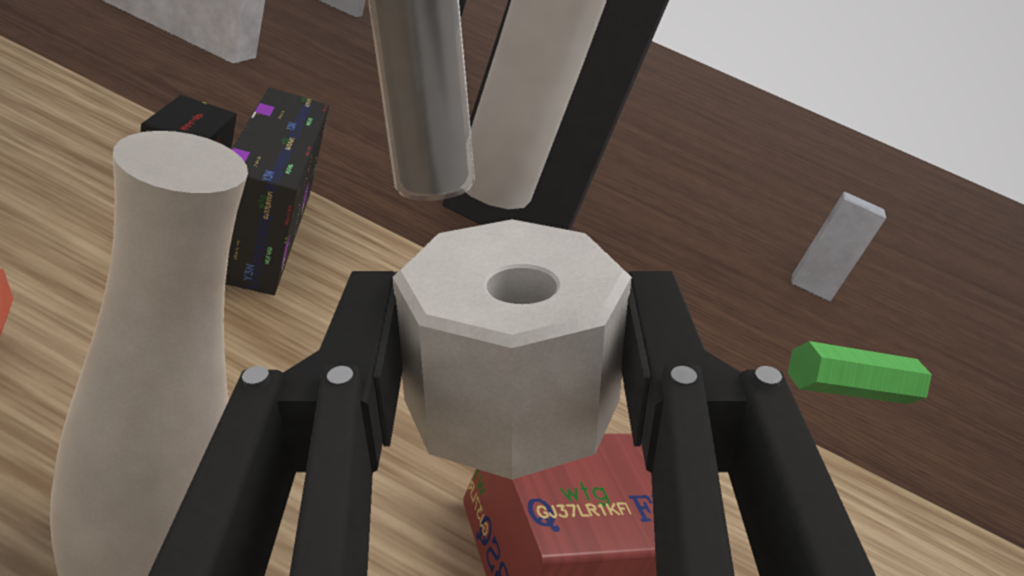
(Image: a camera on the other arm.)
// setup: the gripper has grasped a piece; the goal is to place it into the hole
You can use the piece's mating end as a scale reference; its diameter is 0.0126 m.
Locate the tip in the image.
(435, 187)

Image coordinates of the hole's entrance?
(521, 283)

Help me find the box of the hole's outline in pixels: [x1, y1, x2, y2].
[486, 265, 557, 302]

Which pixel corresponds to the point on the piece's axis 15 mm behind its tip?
(424, 91)

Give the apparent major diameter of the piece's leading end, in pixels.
72

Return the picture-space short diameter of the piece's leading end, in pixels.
24

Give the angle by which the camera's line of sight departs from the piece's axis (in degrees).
70.4

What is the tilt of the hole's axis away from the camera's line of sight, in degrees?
58.4

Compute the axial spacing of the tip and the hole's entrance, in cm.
3.03

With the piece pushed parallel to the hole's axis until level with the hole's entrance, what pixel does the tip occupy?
(444, 343)

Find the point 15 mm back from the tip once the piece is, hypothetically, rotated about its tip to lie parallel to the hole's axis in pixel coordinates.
(430, 93)

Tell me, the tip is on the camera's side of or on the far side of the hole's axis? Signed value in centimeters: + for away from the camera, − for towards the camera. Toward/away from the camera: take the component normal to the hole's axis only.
-2.00

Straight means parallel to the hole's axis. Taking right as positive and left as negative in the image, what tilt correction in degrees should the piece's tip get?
-3.5°

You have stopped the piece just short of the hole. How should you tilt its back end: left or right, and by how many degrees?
Right, 3.5°

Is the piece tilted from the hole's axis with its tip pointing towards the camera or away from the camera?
towards
